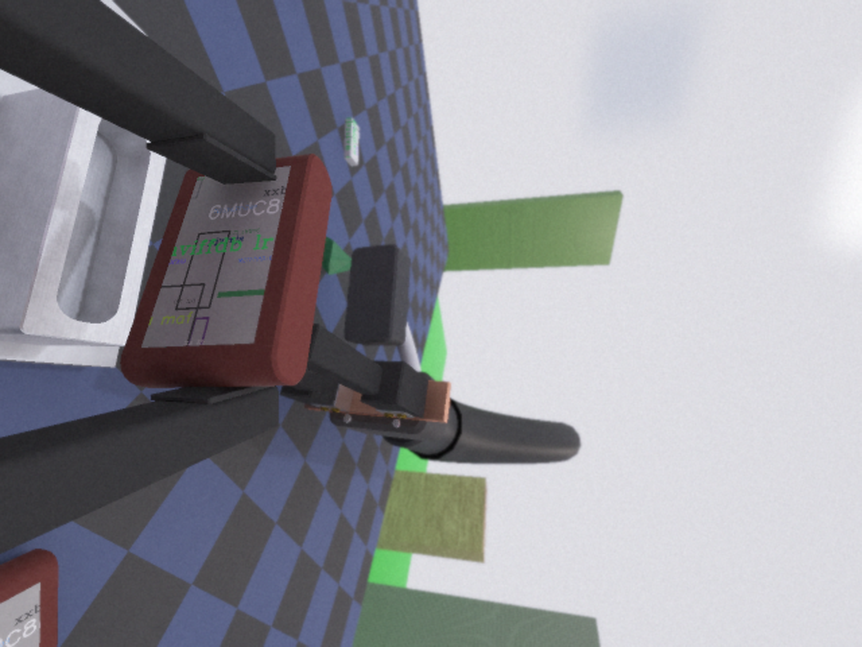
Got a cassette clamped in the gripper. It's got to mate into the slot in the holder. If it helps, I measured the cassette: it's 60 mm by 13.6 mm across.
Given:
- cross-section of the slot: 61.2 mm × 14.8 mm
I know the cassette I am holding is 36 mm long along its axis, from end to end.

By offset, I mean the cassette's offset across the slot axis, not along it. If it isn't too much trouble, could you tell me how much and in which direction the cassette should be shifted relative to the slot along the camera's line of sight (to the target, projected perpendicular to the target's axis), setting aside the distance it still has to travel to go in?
9.7 mm away from the camera

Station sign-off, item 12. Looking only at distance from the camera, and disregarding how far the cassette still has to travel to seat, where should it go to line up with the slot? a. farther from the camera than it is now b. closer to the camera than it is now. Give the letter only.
a

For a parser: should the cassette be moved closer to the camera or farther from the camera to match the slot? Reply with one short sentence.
It should be moved farther from the camera.

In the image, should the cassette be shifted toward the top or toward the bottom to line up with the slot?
Toward the top

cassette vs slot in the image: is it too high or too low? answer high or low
low

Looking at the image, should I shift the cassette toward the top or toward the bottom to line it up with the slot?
Shift it toward the top of the image.

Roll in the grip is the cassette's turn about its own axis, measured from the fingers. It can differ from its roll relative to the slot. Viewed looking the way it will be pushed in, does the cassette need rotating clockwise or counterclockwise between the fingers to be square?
counterclockwise

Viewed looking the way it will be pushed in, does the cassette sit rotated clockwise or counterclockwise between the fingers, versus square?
clockwise

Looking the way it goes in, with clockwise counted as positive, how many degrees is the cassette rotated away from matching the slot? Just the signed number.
+10

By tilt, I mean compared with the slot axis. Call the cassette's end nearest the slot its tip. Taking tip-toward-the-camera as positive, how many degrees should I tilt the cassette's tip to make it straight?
-4 degrees
